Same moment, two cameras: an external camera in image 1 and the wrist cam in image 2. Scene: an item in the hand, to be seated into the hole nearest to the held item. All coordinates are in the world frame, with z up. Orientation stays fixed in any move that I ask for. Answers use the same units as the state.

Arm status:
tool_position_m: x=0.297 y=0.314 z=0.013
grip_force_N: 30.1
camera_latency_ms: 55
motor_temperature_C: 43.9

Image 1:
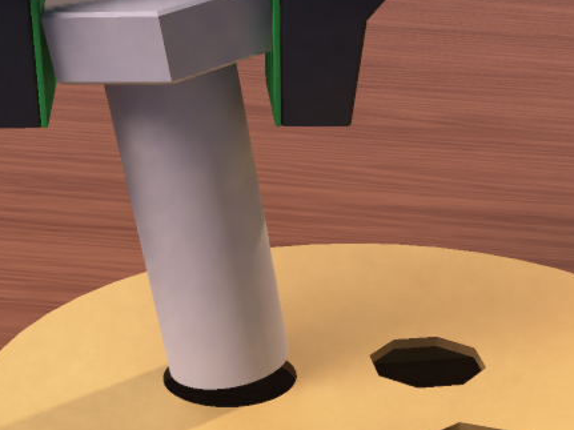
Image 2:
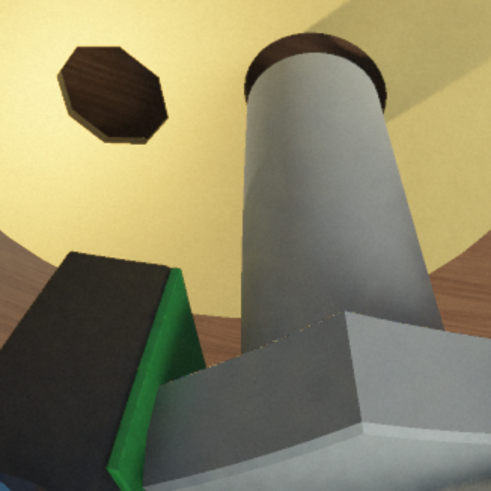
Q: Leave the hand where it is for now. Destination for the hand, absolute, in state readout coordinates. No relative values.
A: x=0.297 y=0.314 z=0.013
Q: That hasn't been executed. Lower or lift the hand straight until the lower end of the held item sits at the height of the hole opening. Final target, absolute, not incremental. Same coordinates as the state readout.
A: x=0.297 y=0.314 z=0.011
